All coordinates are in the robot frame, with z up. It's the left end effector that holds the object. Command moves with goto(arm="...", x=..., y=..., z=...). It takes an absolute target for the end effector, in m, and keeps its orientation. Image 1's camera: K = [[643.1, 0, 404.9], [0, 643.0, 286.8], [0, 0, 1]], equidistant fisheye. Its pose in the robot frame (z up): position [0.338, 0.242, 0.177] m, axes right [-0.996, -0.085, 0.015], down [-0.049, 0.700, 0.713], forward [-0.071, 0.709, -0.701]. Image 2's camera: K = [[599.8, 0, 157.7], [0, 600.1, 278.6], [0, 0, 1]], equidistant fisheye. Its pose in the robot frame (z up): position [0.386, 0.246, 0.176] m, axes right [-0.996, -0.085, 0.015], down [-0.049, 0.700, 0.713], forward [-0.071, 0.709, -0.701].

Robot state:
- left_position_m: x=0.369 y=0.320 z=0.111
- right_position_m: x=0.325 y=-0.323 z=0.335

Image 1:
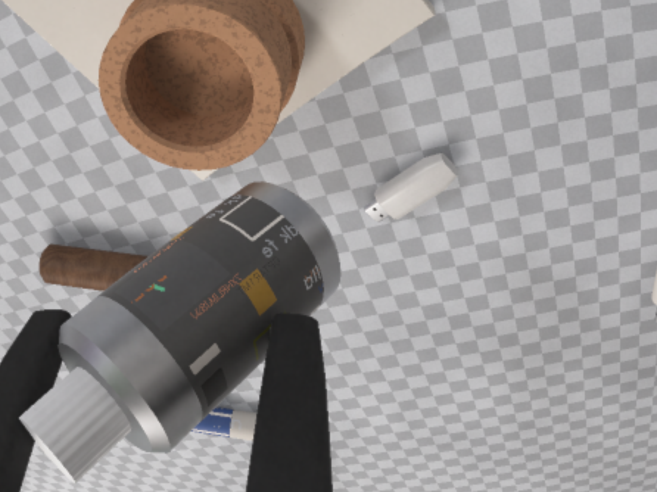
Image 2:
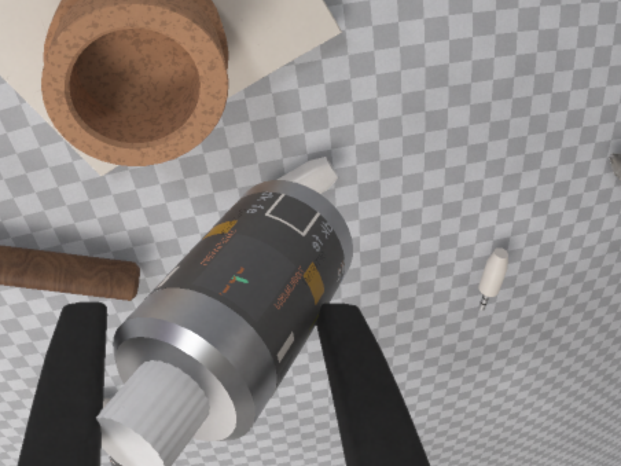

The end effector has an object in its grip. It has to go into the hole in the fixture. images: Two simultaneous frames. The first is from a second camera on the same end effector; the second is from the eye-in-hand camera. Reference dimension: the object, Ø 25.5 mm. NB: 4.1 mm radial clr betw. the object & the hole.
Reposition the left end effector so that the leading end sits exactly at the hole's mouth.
goto(arm="left", x=0.402, y=0.318, z=0.061)
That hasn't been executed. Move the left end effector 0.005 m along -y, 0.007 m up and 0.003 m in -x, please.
goto(arm="left", x=0.366, y=0.315, z=0.118)
